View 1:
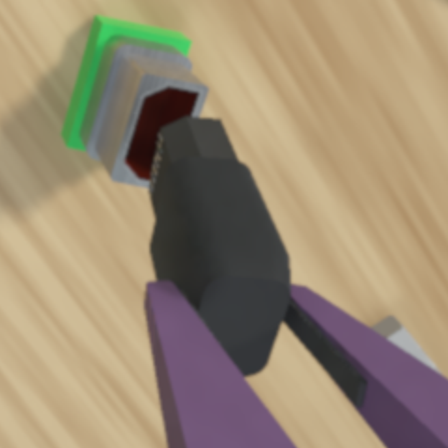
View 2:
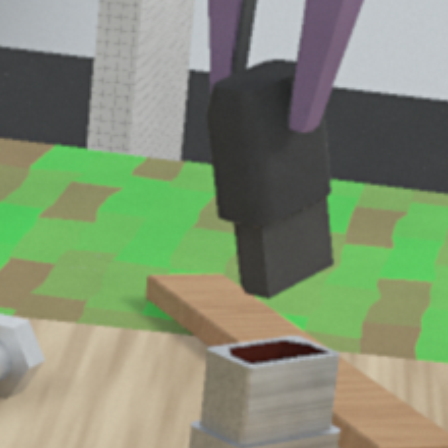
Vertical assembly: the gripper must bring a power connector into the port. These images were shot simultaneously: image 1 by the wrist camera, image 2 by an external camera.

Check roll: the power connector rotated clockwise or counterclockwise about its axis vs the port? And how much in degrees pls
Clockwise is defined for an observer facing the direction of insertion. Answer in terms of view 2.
Counterclockwise, 10°
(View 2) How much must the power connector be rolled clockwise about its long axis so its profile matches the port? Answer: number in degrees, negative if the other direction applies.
10
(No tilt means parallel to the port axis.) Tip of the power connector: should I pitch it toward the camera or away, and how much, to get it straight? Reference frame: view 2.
Toward, 6°
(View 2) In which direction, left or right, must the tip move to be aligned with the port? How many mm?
Left, 0.1 mm
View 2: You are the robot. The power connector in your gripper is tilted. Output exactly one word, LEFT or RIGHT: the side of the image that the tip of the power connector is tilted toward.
RIGHT
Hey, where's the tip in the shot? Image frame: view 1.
(181, 162)
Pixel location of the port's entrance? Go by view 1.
(158, 134)
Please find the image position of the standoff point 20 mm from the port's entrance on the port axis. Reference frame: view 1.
(186, 169)
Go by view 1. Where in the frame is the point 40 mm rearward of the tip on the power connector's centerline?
(226, 299)
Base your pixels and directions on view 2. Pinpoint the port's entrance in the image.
(273, 351)
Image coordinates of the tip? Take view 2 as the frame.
(282, 278)
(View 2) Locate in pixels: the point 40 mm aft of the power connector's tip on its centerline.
(264, 104)
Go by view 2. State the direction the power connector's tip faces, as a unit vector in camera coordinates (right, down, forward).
[0.11, 0.90, 0.43]
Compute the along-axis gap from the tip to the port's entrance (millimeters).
16.8 mm
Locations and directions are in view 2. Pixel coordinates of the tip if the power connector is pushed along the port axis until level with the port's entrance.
(274, 350)
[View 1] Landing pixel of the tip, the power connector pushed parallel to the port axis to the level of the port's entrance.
(158, 133)
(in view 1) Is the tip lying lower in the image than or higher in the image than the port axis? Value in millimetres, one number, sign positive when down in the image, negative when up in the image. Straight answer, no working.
-0.4
